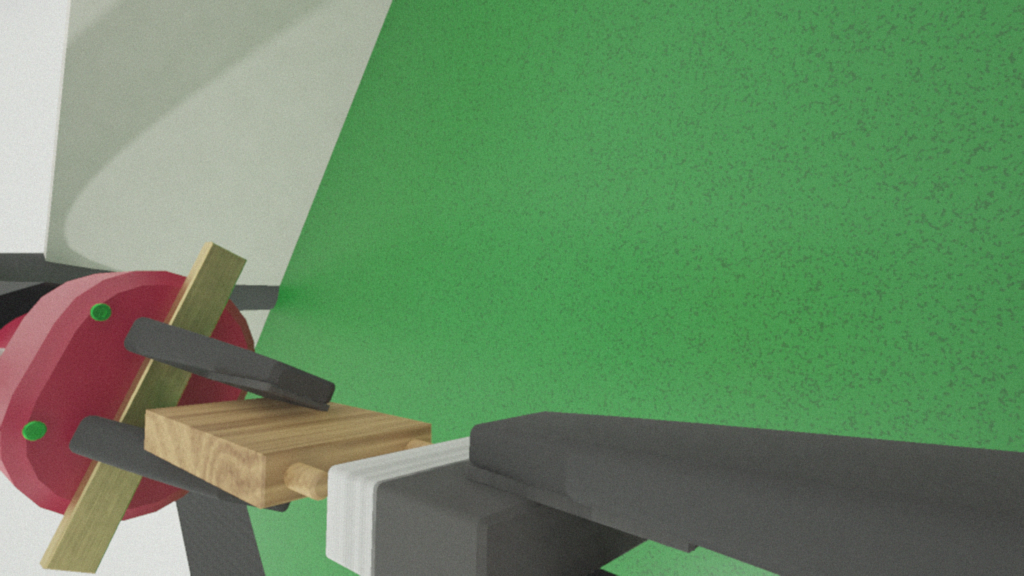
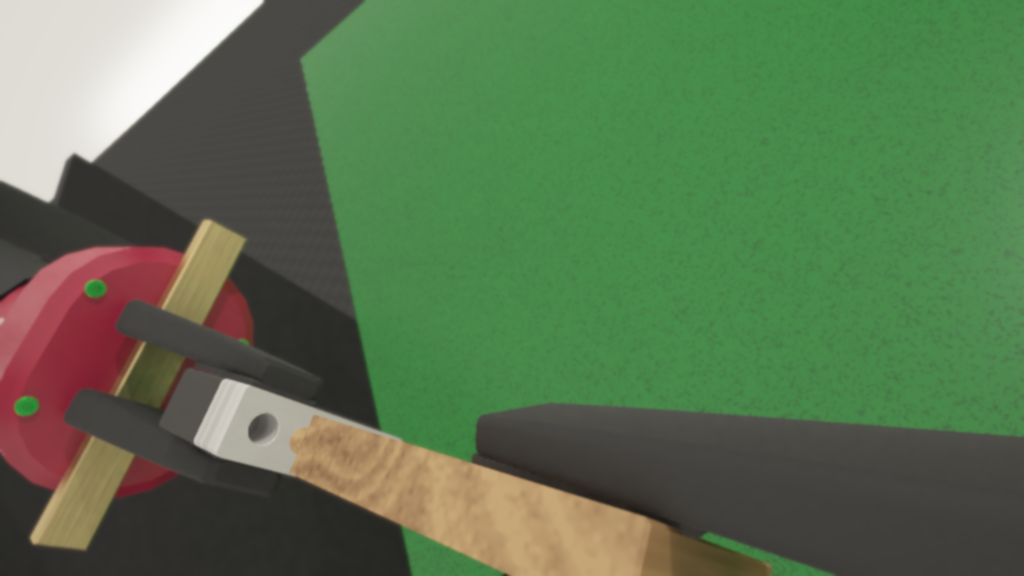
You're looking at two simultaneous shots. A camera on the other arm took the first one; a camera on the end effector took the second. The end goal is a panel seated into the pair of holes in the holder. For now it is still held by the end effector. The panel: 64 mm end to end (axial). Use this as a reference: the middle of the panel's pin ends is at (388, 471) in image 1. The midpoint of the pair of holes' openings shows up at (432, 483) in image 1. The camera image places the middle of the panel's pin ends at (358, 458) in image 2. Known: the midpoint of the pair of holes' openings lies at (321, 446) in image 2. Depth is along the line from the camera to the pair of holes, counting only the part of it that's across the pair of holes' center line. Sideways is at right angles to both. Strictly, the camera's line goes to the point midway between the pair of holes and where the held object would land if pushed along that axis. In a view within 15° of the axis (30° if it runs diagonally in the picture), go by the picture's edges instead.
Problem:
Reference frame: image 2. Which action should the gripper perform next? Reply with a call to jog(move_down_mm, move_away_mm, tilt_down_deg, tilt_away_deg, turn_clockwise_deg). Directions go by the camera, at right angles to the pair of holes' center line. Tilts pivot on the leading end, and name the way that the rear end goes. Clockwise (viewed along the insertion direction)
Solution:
jog(0.4, -0.3, 0, 0, 0)
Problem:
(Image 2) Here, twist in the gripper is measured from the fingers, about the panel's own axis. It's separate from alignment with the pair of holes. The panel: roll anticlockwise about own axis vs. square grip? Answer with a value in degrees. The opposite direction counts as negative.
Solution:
-23
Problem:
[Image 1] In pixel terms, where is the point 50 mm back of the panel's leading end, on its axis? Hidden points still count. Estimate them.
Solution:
(252, 427)
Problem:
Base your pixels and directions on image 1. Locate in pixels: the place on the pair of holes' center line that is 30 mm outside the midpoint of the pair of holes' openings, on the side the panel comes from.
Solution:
(327, 449)
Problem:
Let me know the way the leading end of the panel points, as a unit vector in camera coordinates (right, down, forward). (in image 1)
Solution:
[0.75, -0.01, -0.66]
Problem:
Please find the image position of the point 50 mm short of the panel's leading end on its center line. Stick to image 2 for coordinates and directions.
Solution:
(602, 547)
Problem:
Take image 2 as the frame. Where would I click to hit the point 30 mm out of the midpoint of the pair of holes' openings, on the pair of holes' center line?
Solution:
(424, 485)
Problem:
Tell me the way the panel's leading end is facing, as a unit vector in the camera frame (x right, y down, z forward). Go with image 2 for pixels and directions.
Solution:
[-0.74, -0.02, 0.67]
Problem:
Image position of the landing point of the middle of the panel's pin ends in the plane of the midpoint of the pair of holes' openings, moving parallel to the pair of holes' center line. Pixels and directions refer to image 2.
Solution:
(323, 445)
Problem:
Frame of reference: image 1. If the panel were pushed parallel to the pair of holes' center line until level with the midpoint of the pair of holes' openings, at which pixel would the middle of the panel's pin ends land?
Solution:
(433, 486)
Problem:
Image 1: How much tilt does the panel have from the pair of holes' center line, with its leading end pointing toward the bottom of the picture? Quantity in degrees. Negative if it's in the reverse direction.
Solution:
0
